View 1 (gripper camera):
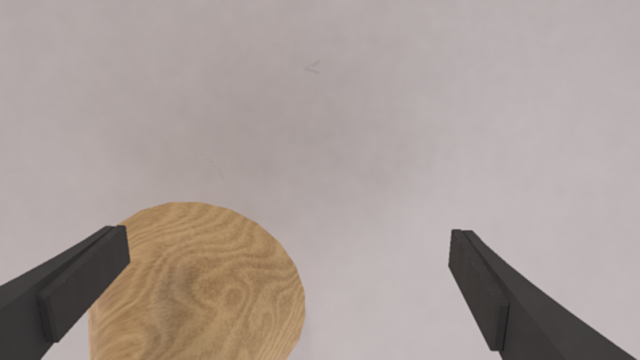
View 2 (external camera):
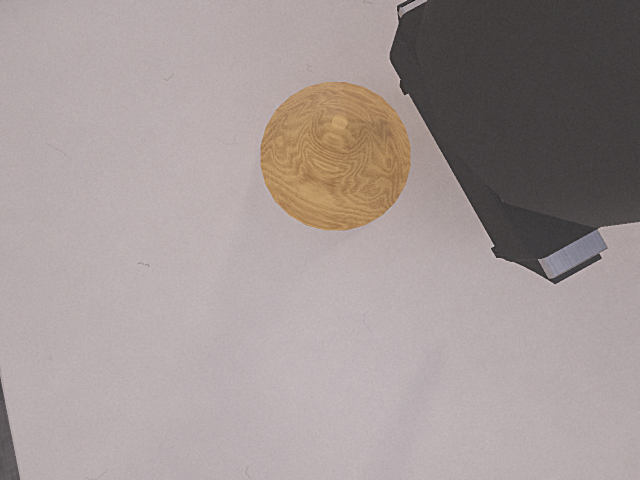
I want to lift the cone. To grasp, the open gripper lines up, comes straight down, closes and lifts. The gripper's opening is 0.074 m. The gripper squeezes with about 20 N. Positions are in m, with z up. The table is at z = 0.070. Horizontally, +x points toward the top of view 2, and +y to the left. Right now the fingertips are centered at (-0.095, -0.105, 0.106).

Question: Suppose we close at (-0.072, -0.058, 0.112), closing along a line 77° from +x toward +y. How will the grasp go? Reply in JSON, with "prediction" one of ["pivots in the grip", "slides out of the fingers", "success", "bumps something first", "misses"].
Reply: {"prediction": "slides out of the fingers"}
